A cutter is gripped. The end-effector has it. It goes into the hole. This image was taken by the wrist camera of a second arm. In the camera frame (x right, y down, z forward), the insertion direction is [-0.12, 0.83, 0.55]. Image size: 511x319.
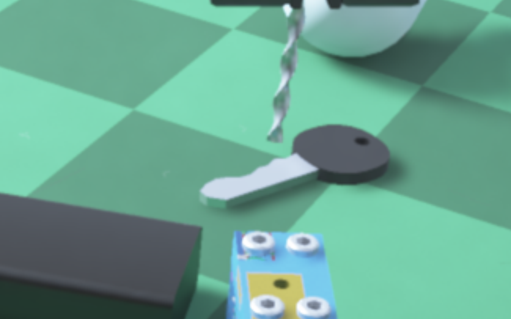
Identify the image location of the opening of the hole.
[281, 284]
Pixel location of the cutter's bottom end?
[274, 141]
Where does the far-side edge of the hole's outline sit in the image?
[282, 279]
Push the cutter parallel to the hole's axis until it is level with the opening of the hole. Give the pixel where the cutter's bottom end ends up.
[258, 289]
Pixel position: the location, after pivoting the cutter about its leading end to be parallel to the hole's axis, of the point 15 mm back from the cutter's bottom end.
[282, 65]
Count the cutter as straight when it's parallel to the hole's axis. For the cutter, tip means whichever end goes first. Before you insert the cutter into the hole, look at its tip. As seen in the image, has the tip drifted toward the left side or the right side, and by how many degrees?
The left side, 4 degrees
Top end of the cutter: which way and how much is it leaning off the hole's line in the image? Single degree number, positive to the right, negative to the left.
4°
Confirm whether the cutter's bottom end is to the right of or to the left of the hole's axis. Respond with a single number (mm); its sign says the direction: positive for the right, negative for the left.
-4
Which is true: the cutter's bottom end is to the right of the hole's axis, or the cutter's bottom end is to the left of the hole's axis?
left
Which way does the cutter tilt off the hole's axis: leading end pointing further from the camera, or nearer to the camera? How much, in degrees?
5° nearer
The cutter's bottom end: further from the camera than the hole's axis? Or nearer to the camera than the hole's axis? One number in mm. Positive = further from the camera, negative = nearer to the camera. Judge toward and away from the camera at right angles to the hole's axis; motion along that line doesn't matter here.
-3
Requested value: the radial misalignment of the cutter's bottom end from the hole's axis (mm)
5
